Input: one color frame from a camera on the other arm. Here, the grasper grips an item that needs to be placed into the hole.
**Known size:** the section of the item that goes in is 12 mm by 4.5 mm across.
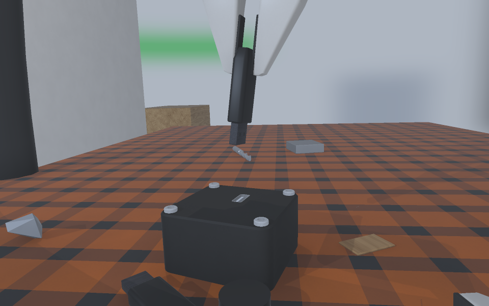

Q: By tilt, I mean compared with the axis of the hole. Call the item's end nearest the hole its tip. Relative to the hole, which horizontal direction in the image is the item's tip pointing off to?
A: Left
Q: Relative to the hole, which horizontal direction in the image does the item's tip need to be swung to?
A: Right
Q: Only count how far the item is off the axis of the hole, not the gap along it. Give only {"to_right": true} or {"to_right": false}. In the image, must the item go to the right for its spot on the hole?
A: {"to_right": true}
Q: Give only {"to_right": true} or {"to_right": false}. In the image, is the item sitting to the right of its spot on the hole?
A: {"to_right": false}
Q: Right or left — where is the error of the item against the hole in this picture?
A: Left
